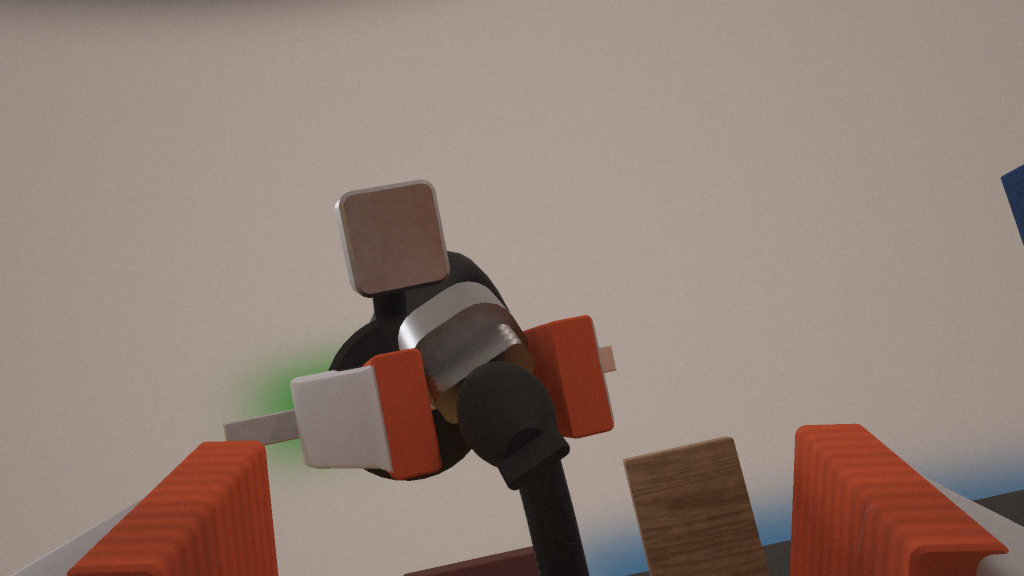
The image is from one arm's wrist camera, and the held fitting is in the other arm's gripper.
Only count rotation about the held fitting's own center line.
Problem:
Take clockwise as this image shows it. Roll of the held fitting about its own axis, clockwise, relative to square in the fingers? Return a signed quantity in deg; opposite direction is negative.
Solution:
-26
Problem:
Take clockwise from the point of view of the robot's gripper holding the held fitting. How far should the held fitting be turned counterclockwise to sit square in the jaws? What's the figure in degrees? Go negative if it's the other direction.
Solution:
26
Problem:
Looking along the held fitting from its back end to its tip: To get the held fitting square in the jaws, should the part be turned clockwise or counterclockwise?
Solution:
Counterclockwise
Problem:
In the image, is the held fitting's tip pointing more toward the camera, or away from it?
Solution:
Toward
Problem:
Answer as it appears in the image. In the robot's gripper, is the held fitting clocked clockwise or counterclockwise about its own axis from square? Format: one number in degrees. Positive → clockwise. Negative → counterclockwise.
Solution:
-26
